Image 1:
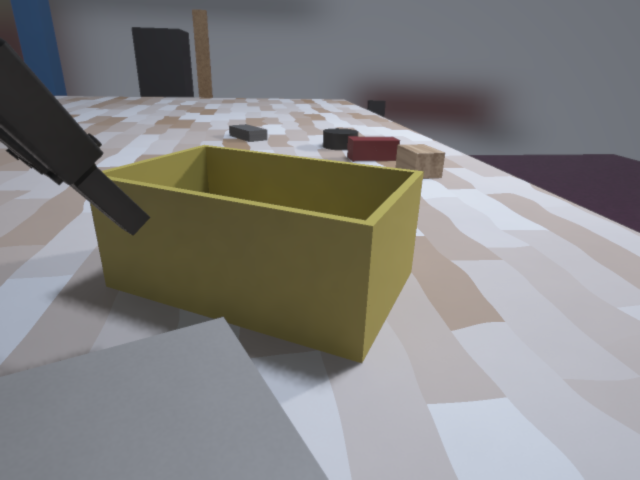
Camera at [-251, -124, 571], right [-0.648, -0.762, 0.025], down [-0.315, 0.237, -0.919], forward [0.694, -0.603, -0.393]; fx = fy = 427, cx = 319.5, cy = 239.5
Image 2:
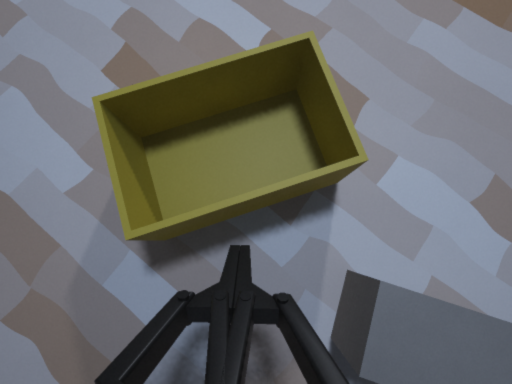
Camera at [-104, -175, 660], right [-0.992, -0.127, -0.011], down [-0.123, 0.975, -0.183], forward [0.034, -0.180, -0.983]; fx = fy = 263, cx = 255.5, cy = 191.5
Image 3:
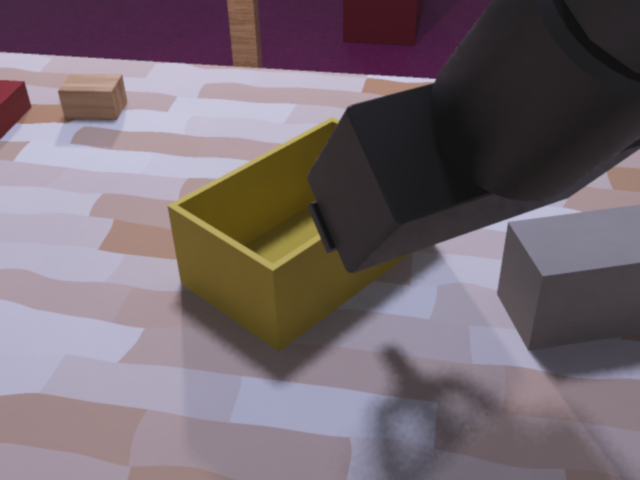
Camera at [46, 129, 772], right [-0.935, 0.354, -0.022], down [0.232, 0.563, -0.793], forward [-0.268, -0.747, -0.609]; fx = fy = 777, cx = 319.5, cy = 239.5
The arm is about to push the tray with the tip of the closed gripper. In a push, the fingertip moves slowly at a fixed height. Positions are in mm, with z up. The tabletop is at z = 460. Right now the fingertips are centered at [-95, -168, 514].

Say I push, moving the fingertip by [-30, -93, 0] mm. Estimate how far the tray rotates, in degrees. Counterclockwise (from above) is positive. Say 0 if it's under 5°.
30

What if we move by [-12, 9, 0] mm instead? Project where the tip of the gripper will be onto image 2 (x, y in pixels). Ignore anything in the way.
[259, 272]

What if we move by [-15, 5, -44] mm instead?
[264, 259]

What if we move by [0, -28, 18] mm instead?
[245, 195]

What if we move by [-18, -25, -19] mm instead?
[276, 214]
